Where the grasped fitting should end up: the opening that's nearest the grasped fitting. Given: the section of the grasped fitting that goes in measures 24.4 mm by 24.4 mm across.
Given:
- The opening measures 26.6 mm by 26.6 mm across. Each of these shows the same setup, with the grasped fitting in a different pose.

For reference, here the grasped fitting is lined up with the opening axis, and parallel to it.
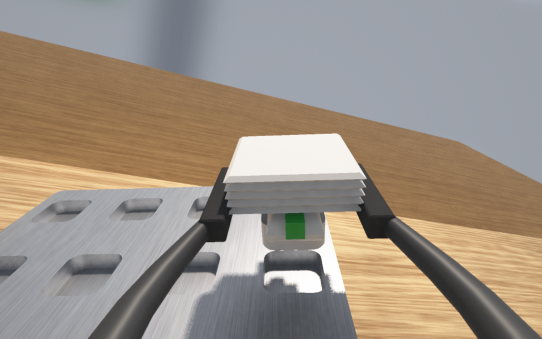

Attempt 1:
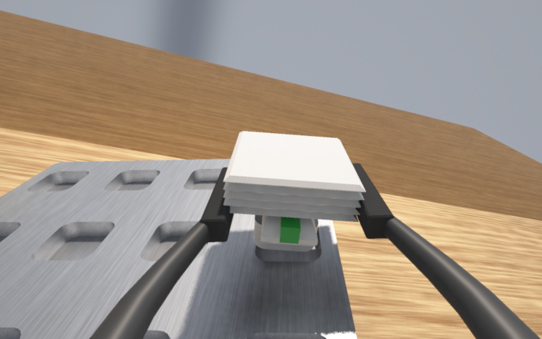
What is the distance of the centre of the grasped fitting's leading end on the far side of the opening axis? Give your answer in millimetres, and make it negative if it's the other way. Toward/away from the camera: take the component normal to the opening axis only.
0.4
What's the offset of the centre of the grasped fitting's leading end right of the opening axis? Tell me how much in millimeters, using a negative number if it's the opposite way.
-1.9
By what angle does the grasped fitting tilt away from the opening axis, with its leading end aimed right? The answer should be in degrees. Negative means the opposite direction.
-7
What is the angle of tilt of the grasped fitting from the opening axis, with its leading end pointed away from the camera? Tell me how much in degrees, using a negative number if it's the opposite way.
0
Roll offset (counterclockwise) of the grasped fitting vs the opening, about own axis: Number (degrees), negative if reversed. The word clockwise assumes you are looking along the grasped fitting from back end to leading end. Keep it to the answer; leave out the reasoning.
2
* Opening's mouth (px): (288, 239)

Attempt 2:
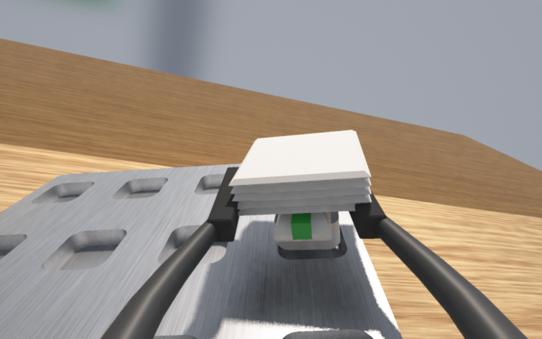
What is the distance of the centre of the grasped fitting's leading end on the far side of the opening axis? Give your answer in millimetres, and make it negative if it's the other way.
2.4
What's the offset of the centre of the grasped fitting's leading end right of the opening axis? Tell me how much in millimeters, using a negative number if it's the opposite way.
-0.3
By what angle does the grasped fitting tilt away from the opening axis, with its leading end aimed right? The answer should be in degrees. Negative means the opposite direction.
4
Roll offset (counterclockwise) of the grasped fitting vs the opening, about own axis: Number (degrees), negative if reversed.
-7
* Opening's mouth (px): (310, 237)
